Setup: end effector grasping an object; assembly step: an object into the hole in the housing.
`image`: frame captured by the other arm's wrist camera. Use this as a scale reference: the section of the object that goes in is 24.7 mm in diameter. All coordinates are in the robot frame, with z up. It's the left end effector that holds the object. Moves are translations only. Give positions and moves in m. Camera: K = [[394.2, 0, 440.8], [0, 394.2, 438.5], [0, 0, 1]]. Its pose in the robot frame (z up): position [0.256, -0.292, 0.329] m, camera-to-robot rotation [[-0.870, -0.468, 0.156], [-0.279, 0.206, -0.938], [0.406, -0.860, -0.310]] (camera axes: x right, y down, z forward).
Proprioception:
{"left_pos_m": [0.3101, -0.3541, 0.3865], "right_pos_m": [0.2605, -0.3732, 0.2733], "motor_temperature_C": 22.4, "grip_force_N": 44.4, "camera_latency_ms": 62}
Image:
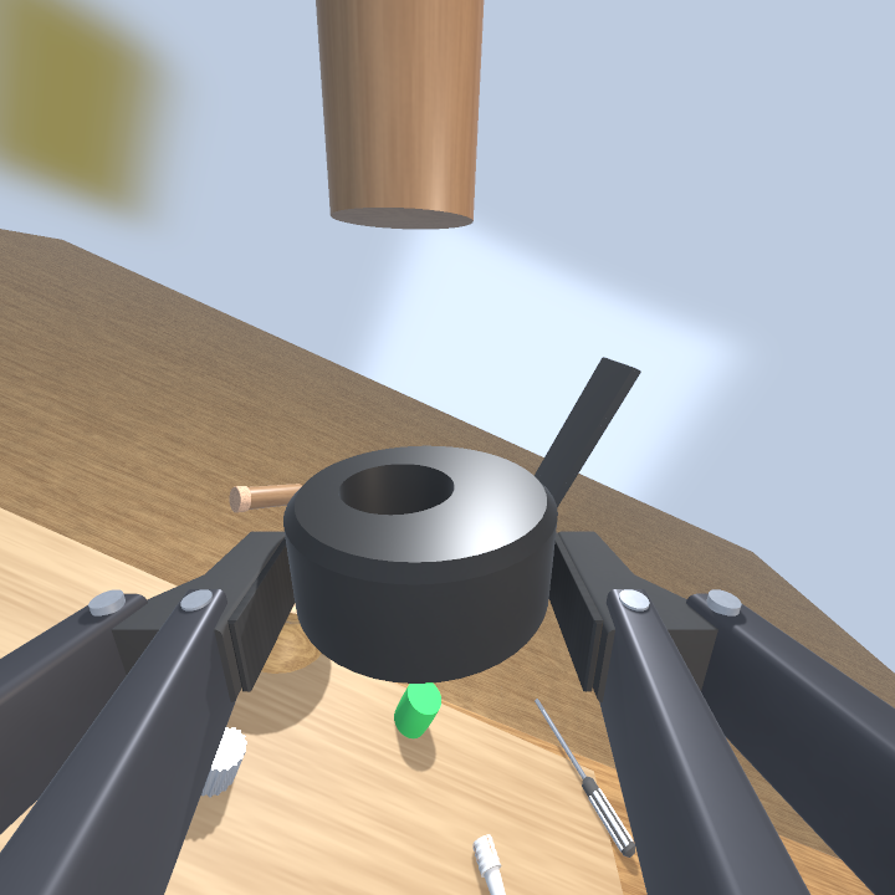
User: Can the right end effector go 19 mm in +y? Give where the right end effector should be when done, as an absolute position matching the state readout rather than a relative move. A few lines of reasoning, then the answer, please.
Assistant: Now at [0.2605, -0.3732, 0.2733]
Move by [0.0000, 0.0190, 0.0000]
x: 0.2605 + 0.0000 = 0.2605
y: -0.3732 + 0.0190 = -0.3542
z: 0.2733 + 0.0000 = 0.2733
Final answer: [0.2605, -0.3542, 0.2733]
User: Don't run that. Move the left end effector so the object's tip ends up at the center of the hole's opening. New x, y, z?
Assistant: [0.2933, -0.3627, 0.3364]
